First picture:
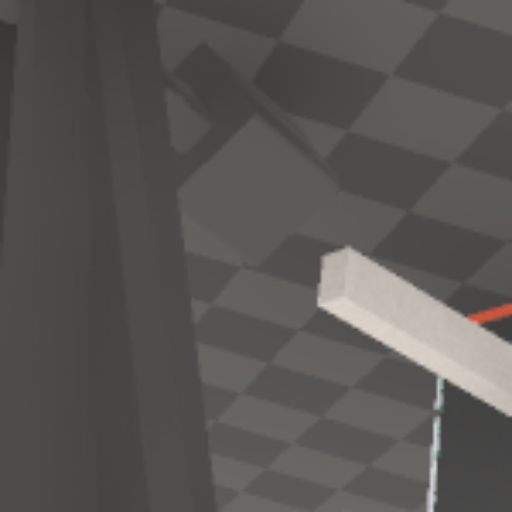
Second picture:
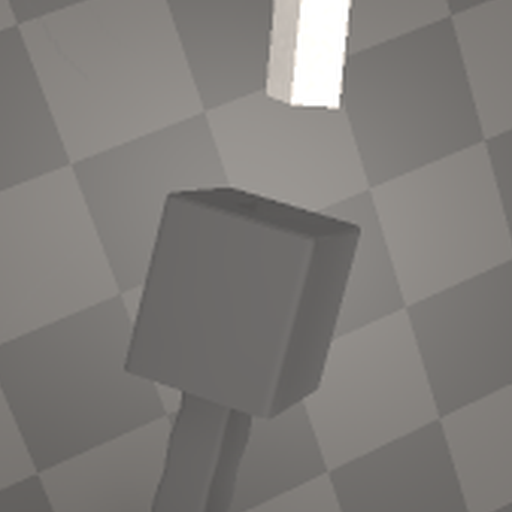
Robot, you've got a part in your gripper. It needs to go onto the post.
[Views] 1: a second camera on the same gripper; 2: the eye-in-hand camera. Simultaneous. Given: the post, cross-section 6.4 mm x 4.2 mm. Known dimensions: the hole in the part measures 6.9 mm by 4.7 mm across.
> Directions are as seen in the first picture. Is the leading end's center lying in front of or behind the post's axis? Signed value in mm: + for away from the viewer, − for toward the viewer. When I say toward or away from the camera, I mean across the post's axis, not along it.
4.0

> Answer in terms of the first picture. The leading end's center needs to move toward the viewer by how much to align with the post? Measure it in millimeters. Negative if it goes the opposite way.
4.0

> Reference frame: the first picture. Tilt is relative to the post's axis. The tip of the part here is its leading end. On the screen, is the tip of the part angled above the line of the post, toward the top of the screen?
No

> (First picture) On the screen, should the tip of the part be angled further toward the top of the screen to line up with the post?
Yes

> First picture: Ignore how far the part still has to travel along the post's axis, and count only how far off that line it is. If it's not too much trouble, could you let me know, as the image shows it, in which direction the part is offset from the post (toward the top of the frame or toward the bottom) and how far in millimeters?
Toward the top of the frame, 5.0 mm

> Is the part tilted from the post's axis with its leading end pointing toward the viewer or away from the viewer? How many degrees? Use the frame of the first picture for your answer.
away, 7°

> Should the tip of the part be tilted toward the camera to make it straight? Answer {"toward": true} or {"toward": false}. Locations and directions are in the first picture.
{"toward": true}

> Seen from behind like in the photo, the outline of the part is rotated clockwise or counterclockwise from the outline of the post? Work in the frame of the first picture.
counterclockwise
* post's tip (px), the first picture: (333, 275)
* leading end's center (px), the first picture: (271, 189)
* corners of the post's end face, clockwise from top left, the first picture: (323, 256), (348, 247), (343, 296), (317, 305)
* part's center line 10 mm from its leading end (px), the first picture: (218, 146)
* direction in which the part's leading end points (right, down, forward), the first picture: [0.67, 0.55, 0.51]
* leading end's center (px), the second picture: (269, 210)
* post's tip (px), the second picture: (301, 101)
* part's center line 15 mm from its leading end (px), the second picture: (228, 368)
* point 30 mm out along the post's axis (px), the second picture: (268, 439)
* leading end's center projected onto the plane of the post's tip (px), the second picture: (280, 92)
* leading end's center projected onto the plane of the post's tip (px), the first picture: (336, 228)

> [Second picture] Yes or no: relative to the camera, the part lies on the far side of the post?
Yes
